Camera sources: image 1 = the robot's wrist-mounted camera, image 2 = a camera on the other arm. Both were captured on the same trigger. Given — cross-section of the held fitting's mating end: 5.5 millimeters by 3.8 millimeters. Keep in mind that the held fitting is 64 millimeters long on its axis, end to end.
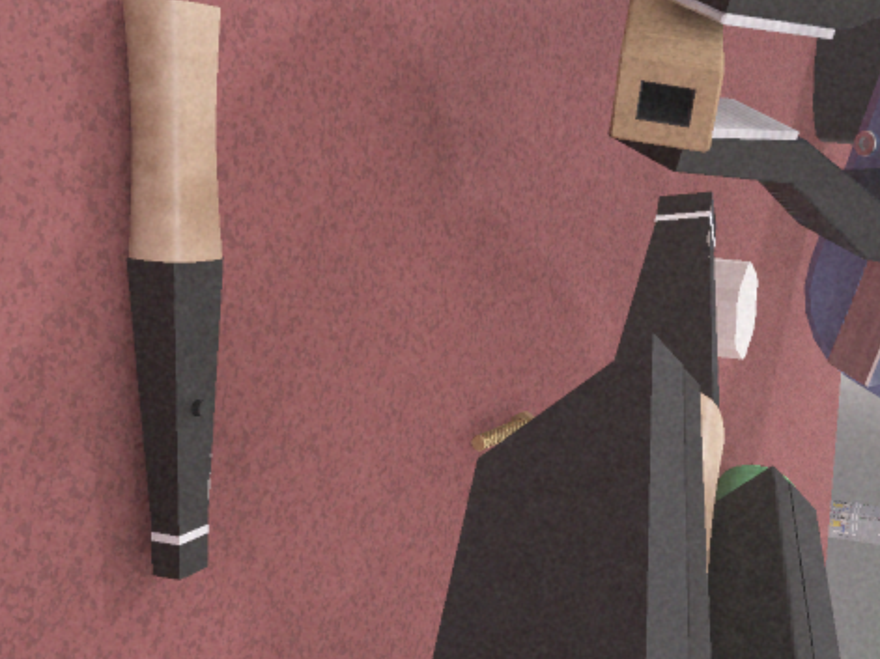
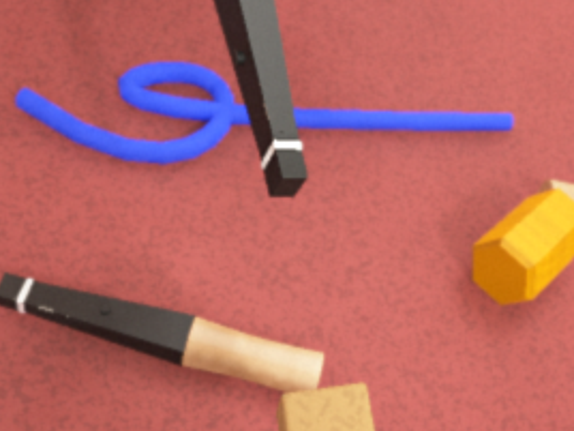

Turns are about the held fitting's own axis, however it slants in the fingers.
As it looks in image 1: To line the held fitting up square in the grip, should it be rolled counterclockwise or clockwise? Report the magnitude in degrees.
Counterclockwise, 31 degrees

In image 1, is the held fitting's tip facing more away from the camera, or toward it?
Away
